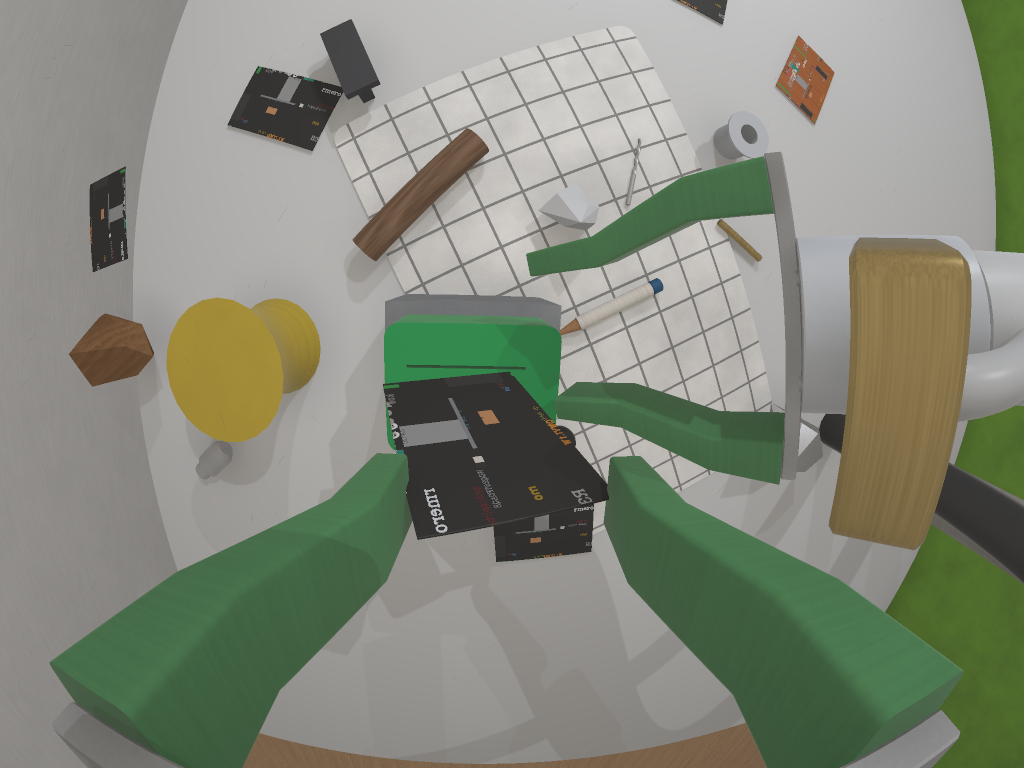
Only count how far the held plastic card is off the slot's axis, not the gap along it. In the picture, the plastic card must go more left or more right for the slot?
More right

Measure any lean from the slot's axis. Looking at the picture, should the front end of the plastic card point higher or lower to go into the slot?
lower

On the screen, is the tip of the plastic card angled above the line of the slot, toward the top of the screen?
Yes

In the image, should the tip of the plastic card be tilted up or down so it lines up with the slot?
down

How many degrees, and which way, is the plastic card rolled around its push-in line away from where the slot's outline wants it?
2° counterclockwise.

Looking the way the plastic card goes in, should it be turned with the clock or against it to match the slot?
With it

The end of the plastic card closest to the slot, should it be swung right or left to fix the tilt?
It should be swung right.

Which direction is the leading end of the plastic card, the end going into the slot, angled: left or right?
left

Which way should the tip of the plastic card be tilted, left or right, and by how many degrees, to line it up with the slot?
Right, 15 degrees
